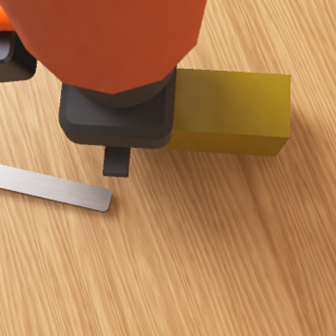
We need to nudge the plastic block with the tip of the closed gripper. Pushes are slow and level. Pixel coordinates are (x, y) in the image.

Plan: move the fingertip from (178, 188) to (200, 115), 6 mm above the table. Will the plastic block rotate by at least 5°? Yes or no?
Yes
